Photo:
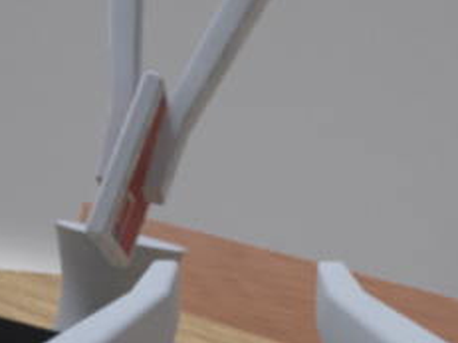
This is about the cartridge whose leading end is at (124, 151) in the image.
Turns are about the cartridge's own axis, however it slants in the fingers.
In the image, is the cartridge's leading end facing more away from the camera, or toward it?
toward

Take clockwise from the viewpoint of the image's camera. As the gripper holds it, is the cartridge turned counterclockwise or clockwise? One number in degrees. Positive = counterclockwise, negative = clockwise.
-6

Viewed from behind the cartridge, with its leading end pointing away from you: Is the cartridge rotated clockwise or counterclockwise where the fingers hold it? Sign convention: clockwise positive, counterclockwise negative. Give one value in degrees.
-6

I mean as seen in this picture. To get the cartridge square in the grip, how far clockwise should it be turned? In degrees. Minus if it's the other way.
-6

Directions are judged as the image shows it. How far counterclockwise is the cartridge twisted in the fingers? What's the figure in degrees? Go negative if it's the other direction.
-6
